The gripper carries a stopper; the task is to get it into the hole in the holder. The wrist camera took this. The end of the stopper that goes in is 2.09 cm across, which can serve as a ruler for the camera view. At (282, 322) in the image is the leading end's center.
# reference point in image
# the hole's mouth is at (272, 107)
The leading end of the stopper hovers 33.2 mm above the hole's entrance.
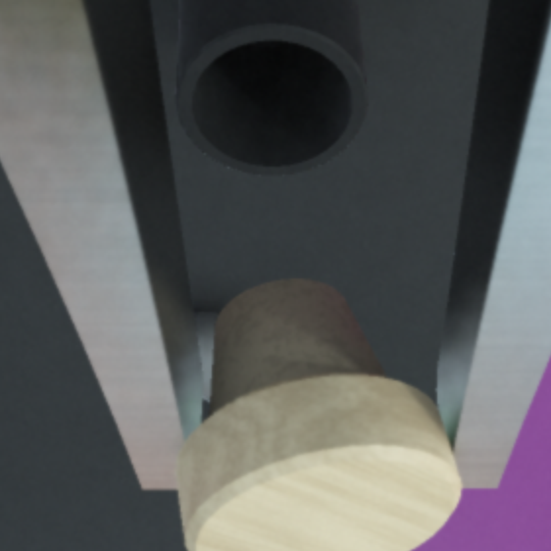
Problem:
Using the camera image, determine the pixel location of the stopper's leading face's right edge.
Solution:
(348, 312)
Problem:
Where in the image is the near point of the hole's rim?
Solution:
(270, 40)
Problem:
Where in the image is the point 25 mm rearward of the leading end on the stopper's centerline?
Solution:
(323, 511)
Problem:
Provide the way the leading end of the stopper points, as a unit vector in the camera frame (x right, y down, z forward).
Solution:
[-0.20, -0.82, 0.53]
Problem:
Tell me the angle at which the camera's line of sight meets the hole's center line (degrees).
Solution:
41 deg
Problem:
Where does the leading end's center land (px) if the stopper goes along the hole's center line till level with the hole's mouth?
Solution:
(275, 128)
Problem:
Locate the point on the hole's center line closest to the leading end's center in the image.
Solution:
(279, 303)
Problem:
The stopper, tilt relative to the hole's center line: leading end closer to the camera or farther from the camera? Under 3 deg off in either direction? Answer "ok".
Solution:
ok
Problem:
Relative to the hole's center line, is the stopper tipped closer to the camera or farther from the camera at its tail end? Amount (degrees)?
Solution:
farther, 1 deg
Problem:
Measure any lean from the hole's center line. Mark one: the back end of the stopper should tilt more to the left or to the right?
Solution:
left
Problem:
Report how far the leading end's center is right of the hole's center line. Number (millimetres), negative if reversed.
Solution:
0.3
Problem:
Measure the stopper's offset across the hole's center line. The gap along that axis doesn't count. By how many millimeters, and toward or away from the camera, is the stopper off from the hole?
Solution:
3.6 mm away from the camera.
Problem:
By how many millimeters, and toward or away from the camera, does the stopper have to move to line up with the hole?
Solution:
3.6 mm toward the camera.
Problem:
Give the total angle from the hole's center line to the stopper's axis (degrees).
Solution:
9 deg
